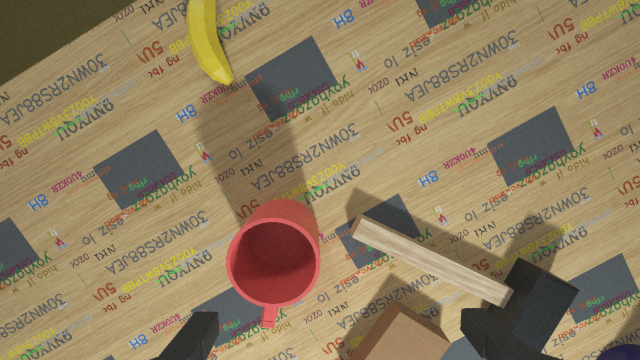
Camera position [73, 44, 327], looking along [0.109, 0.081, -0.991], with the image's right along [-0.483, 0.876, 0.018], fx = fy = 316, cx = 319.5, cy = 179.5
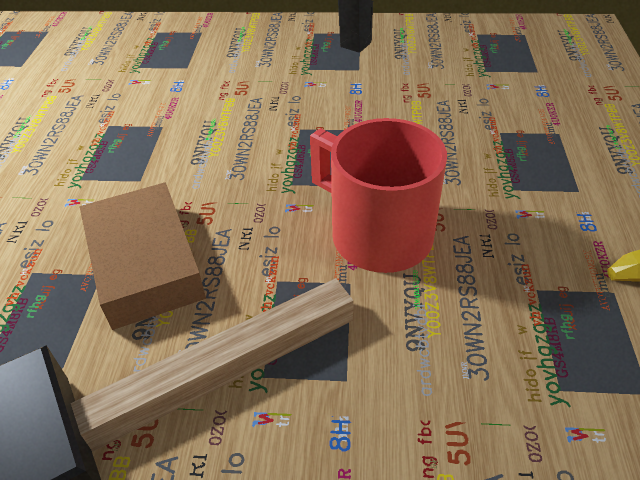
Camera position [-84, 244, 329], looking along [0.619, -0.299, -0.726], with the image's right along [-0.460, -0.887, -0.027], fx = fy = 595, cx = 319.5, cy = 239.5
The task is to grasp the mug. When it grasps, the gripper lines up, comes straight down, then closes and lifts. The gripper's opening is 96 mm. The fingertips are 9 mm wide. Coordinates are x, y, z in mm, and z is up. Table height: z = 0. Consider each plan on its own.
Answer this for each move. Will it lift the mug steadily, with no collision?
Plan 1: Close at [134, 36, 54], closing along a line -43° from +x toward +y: No.
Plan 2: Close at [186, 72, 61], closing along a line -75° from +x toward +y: Yes.
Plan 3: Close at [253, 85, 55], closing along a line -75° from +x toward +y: No.
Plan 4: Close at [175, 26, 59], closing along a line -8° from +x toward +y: No.
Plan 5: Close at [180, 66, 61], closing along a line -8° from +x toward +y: Yes.
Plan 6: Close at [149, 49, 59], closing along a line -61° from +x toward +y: No.
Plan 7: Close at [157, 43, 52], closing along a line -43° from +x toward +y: No.
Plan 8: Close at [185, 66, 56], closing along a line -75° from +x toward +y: Yes.
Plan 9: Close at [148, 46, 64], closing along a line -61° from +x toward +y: No.
